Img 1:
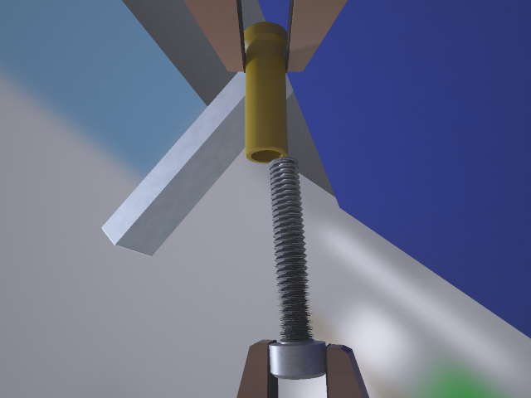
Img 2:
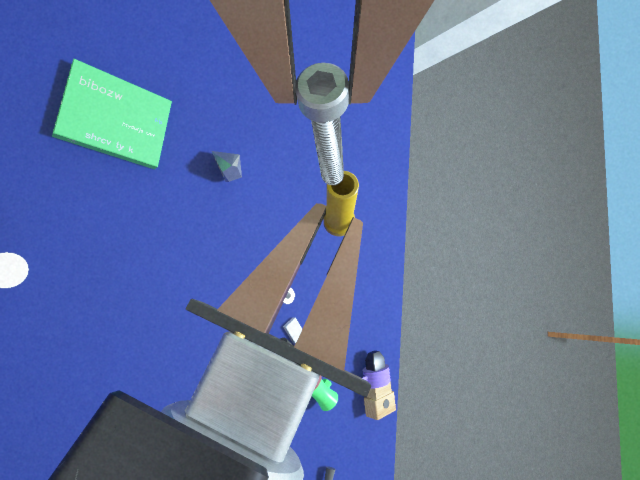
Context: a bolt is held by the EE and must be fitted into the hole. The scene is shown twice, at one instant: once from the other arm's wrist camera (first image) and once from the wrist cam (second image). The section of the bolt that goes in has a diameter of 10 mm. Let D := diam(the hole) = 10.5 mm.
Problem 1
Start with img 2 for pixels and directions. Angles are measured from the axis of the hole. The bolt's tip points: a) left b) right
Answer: b
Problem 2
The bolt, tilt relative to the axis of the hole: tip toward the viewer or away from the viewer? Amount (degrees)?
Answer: 4 deg away
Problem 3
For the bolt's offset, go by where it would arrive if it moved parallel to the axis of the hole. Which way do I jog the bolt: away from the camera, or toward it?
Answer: toward
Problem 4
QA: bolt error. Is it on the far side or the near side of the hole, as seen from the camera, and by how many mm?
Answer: Far side, 3.2 mm
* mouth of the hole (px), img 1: (266, 156)
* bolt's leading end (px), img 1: (283, 162)
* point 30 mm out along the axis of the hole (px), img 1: (267, 247)
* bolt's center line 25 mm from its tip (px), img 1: (289, 236)
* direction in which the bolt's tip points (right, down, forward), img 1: [-0.05, -0.94, 0.33]
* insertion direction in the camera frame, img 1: [-0.01, -0.97, 0.25]
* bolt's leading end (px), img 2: (332, 175)
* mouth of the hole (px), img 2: (342, 184)
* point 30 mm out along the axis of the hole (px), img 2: (346, 147)
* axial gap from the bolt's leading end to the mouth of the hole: 1.8 mm
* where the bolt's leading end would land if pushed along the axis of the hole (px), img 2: (332, 177)
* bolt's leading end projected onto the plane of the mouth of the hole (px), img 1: (283, 157)
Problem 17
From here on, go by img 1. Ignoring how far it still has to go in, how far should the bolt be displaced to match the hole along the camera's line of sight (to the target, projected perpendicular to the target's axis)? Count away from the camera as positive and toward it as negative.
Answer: -1.6 mm
